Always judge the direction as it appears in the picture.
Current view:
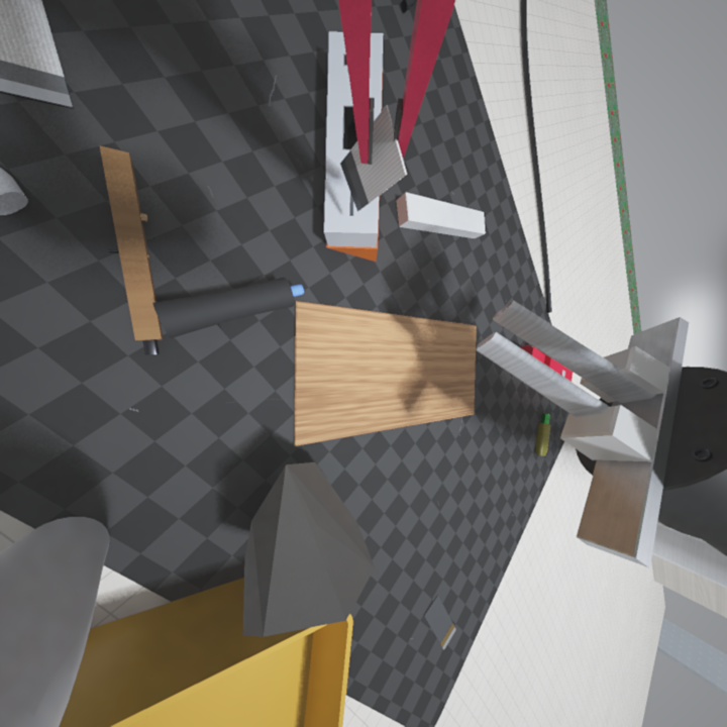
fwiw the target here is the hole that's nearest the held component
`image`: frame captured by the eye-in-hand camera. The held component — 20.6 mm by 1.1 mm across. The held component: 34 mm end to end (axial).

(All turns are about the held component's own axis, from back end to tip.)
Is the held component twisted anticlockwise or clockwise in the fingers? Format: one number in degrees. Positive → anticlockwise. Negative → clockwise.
29
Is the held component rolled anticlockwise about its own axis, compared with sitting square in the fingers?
yes
